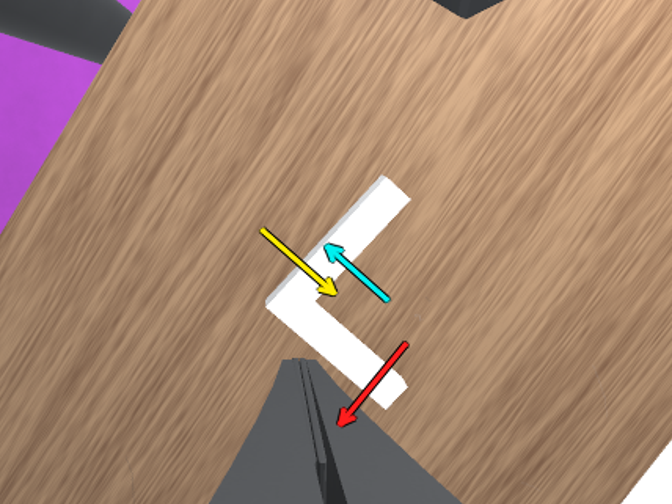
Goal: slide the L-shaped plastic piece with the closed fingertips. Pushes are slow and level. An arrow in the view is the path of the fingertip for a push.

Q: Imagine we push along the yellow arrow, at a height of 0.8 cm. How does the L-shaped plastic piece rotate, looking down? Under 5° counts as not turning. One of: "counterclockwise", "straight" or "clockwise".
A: straight
